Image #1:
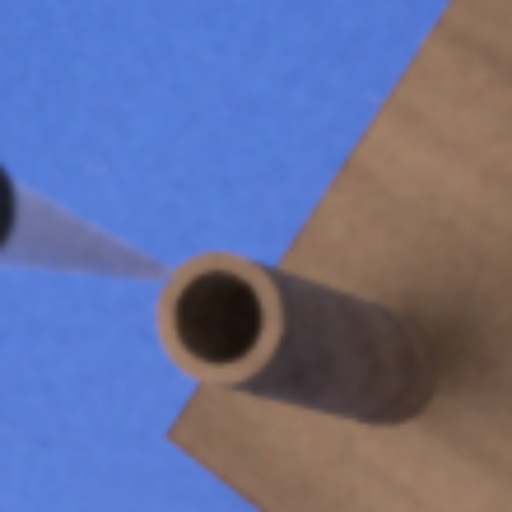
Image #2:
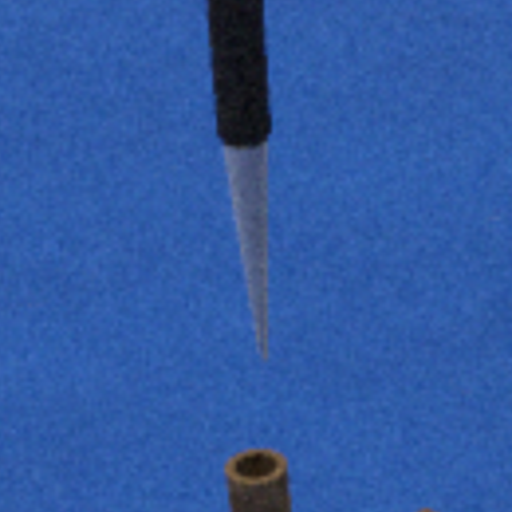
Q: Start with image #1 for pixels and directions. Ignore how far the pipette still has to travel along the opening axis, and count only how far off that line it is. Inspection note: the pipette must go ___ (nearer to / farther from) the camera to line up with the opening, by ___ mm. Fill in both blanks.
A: Farther from, 2.1 mm
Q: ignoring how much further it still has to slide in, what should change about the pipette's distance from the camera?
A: make it farther
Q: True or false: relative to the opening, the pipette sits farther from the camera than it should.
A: False
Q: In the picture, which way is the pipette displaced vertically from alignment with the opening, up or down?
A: Up
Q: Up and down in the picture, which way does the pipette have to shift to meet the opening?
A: Down
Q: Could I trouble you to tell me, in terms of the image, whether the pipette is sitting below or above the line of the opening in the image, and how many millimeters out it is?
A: Above, 1.6 mm
